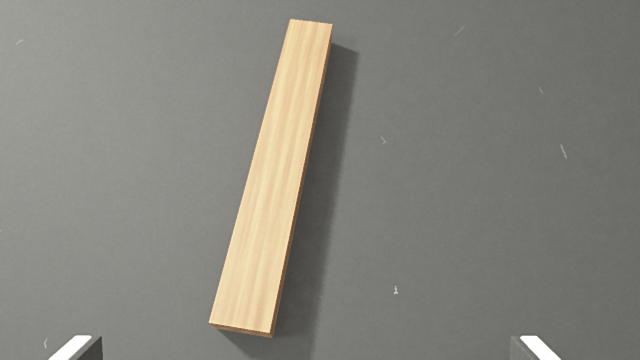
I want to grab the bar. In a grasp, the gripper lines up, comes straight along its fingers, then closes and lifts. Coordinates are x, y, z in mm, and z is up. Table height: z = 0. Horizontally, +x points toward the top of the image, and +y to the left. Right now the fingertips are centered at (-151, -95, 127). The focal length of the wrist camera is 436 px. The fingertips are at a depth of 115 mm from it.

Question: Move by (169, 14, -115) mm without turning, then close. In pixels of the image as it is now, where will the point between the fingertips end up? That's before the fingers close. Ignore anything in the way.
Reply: (294, 107)

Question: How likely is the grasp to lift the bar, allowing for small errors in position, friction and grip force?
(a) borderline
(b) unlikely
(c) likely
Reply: c
